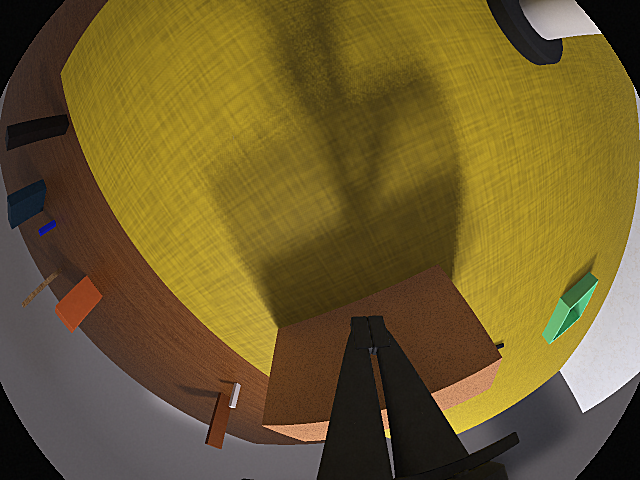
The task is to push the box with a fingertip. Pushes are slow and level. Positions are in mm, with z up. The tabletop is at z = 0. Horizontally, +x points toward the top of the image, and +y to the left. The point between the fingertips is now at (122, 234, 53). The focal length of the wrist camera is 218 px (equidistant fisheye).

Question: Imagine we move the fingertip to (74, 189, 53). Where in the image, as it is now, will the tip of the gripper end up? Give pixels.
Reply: (414, 357)

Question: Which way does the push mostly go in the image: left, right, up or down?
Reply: right

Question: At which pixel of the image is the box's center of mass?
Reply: (374, 364)

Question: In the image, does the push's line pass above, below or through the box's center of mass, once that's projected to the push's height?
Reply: Above it

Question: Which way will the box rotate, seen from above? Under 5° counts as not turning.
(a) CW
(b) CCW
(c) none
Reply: a

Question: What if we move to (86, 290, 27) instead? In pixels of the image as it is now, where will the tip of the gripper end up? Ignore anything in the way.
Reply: (279, 326)

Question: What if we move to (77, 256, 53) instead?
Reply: (324, 362)

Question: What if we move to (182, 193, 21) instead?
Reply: (433, 199)

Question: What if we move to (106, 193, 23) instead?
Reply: (409, 301)

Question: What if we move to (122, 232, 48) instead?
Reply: (368, 314)

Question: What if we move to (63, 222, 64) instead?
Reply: (371, 382)

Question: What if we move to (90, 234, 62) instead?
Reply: (361, 364)

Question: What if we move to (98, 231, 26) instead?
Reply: (359, 315)
